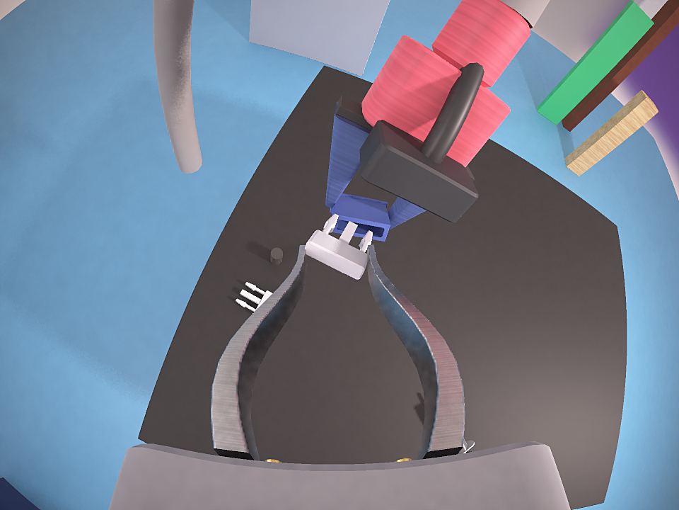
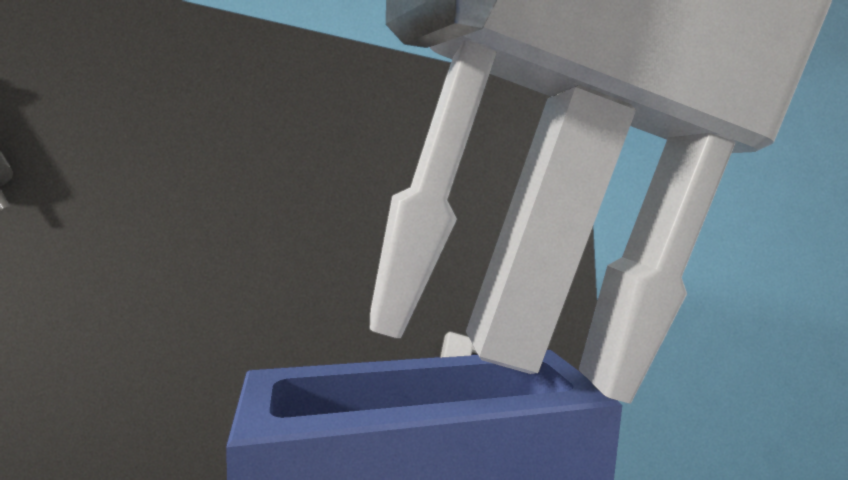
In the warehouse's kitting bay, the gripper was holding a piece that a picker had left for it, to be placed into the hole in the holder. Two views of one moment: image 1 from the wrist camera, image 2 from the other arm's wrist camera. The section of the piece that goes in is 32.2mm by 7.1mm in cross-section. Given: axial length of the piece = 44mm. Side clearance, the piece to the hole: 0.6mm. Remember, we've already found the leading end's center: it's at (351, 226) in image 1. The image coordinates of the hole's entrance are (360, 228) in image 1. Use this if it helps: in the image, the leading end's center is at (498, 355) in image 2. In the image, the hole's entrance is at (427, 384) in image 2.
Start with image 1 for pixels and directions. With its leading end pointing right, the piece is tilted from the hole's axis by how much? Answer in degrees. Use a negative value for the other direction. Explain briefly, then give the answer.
Leading end at (351, 226)
30 mm back along its center line: (340, 248)
If it were straight, that would be at (353, 253)
The difference has a component of 12.6 px left
At about 1.66 px/mm, that's 12.6 / 1.66 = 7.6 mm
Its rear end leans asin(7.6 / 30) = 15° that way, so its leading end points right
So: +15

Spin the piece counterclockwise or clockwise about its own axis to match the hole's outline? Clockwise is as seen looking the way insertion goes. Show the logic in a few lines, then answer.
Across its leading end, its midline runs from (332, 217) to (370, 236)
Matched to the hole, that would run from (331, 220) to (372, 233)
So it's rolled about 9° clockwise
So: counterclockwise

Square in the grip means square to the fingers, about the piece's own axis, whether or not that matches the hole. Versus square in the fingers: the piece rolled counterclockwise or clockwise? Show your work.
Across its leading end, its midline runs from (332, 217) to (370, 236)
Square in the fingers, that would run from (331, 224) to (372, 229)
So it's rolled about 21° clockwise
So: clockwise

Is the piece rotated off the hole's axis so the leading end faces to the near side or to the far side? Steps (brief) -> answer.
Leading end at (351, 226)
30 mm back along its center line: (340, 248)
If it were straight, that would be at (353, 253)
The difference has a component of 4.5 px to the near side
At about 1.34 px/mm, that's 4.5 / 1.34 = 3.4 mm
Its rear end leans asin(3.4 / 30) = 7° that way, so its leading end points to the far side
So: far side

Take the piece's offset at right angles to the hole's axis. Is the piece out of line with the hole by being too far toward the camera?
Yes

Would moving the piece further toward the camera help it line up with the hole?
No

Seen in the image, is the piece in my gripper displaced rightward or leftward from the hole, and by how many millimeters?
Leftward, 6.0 mm

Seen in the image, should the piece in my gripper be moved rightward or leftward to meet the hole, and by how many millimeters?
Rightward, 6.0 mm

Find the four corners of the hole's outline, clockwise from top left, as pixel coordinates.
(338, 219), (385, 228), (381, 237), (336, 229)

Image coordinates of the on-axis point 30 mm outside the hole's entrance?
(363, 254)

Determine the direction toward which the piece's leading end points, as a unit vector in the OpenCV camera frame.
[0.26, -0.50, 0.82]

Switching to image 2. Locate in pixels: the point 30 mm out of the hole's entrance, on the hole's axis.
(439, 109)

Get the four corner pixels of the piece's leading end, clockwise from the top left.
(370, 308), (600, 374), (633, 404), (370, 330)

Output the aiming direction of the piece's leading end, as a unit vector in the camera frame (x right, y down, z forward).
[-0.31, 0.94, 0.11]

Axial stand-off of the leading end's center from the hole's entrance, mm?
4.2 mm

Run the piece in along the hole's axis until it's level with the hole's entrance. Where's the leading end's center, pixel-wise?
(495, 391)

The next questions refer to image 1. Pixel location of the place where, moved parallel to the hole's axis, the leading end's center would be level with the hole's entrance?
(351, 223)
